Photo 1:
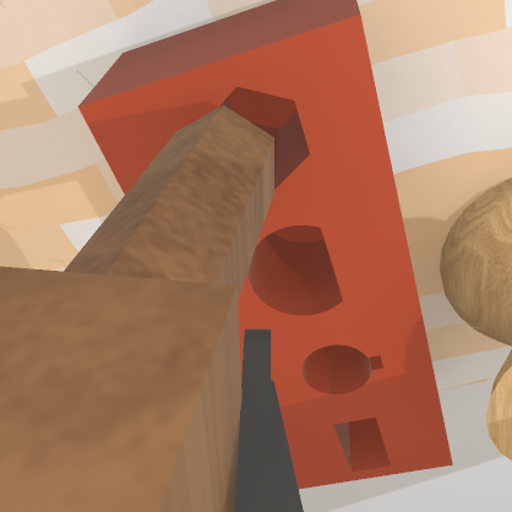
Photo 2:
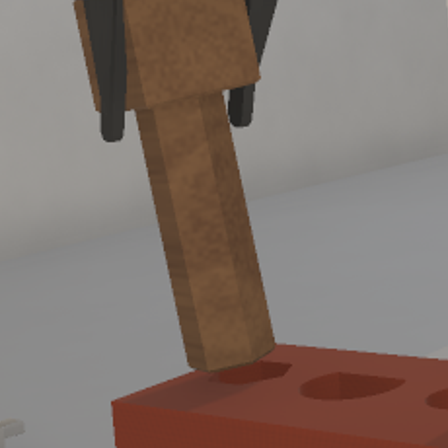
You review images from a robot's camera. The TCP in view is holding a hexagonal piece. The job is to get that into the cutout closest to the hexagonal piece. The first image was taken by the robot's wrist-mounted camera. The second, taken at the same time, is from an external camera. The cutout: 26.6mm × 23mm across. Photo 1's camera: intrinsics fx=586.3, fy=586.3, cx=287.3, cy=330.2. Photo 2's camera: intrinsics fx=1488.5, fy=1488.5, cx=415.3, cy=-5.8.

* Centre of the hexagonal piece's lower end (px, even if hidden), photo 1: (227, 160)
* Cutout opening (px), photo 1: (255, 141)
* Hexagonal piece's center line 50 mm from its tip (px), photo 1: (166, 273)
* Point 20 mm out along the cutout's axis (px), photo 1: (249, 179)
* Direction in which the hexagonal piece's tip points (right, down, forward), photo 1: [0.12, -0.60, 0.79]
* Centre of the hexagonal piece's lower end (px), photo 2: (233, 360)
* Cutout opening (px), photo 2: (250, 372)
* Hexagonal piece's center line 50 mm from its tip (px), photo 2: (197, 192)
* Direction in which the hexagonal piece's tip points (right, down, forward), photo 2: [0.20, 0.98, 0.02]
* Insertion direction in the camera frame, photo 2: [0.10, 1.00, 0.01]
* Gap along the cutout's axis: 5.5 mm
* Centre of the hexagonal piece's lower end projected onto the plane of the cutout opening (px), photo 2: (234, 378)
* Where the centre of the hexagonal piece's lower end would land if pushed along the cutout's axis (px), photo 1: (229, 150)

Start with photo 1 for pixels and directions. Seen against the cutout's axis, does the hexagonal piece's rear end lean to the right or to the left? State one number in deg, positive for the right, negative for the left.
-6

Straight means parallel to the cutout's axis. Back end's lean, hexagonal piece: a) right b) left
b

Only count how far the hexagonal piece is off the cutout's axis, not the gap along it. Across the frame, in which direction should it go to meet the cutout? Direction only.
right

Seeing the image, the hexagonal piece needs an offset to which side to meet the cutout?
The right

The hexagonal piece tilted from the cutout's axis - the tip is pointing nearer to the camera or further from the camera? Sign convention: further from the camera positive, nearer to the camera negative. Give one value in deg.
2

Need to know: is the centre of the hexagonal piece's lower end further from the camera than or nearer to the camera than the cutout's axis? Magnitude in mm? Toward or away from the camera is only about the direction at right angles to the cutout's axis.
Further, 3.8 mm

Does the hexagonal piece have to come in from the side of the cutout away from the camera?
Yes

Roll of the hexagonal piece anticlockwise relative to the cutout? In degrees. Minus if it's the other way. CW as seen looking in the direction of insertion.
-18

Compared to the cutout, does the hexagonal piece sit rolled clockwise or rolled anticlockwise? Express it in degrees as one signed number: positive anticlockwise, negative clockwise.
-18
